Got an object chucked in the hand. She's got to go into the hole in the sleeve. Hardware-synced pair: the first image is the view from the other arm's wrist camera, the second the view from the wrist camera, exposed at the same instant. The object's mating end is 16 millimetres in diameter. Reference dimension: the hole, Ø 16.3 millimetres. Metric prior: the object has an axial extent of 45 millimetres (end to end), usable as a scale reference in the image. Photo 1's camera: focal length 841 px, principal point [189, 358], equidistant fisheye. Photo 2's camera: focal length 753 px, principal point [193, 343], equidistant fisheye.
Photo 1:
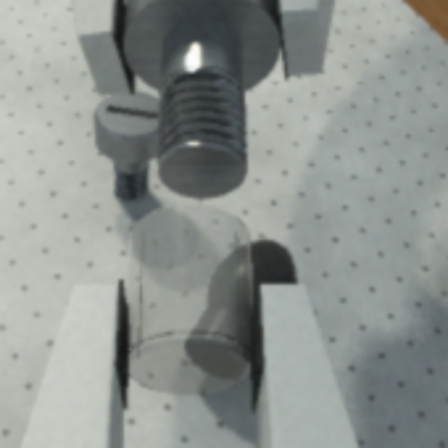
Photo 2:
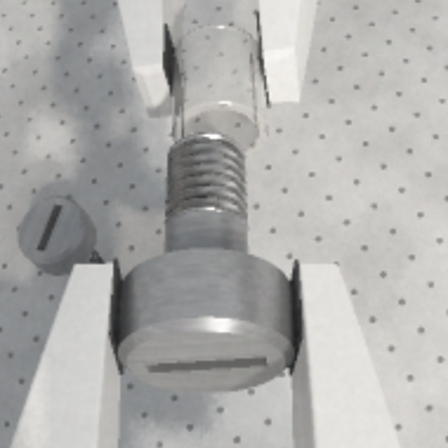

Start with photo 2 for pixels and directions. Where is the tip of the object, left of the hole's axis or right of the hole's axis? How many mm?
3 mm left

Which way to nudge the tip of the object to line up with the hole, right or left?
right

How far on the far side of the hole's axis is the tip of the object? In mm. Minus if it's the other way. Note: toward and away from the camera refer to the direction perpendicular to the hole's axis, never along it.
-5

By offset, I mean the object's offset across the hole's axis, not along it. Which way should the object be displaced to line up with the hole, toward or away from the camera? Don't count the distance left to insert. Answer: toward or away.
away

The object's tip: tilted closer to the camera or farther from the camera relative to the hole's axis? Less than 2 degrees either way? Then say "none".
none

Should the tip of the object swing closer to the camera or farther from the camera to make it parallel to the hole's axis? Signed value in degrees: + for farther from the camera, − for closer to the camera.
0.0
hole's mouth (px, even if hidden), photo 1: [189, 237]
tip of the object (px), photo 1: [202, 174]
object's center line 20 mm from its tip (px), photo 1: [202, 89]
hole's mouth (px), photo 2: [219, 134]
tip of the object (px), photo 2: [206, 155]
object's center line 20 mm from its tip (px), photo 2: [206, 239]
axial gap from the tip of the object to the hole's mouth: 10 mm
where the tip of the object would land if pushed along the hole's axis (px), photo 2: [205, 119]
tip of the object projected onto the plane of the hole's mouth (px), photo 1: [202, 220]
